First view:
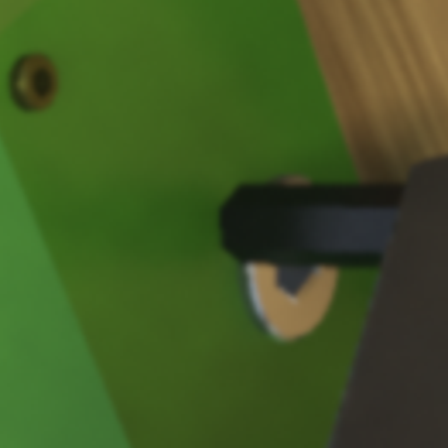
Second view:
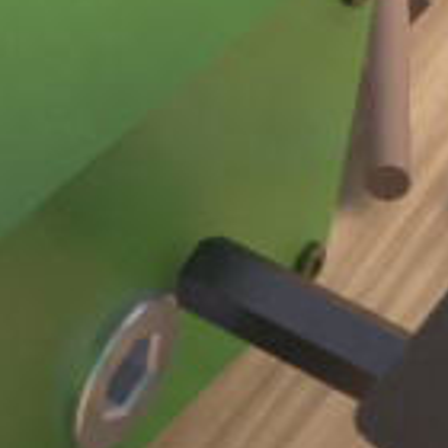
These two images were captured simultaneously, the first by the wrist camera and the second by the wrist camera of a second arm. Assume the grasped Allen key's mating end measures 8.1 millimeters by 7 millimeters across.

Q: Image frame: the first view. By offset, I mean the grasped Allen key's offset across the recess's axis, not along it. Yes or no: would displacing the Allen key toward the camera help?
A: No
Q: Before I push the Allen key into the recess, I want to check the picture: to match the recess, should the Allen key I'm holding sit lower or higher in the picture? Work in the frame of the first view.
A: lower
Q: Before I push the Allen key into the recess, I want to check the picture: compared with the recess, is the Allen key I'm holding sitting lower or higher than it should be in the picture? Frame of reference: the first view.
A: higher
